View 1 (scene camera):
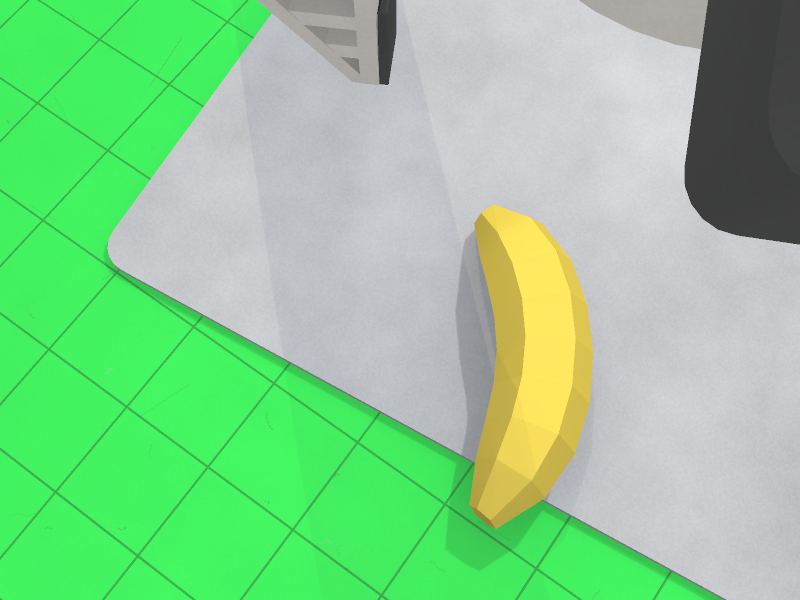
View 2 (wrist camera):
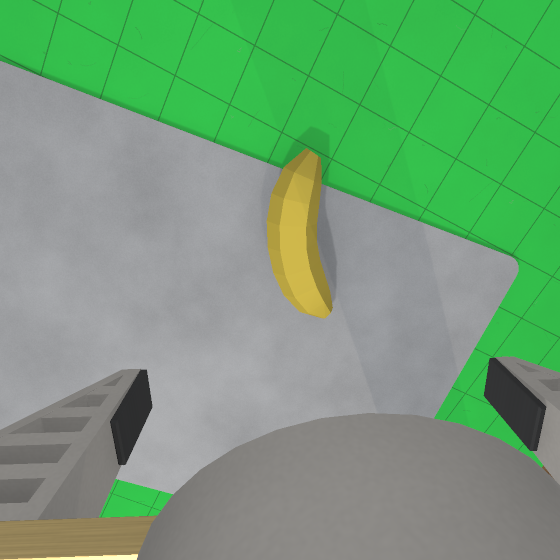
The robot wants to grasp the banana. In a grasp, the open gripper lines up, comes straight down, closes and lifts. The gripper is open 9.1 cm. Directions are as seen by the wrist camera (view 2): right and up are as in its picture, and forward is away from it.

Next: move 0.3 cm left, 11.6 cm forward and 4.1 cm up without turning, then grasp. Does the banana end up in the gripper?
No
